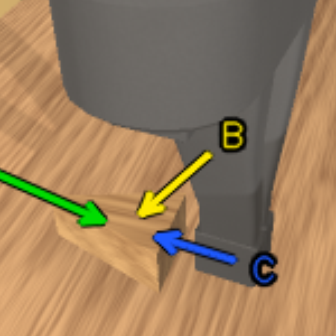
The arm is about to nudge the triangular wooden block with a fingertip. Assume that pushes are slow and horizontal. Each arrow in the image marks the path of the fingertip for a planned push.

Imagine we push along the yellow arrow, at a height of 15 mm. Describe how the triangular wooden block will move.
It slides, and turns clockwise by about 25° (seen from above).
